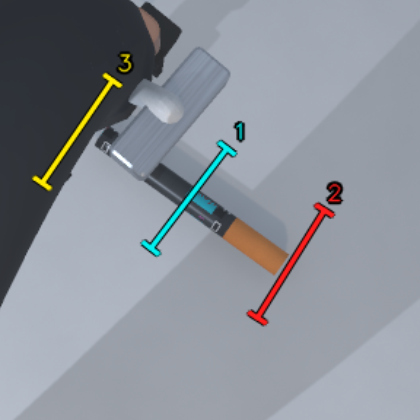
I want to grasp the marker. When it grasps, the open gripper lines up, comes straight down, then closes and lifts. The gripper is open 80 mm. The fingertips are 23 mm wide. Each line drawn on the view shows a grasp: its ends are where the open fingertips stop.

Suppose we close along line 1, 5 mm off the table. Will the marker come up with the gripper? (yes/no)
yes
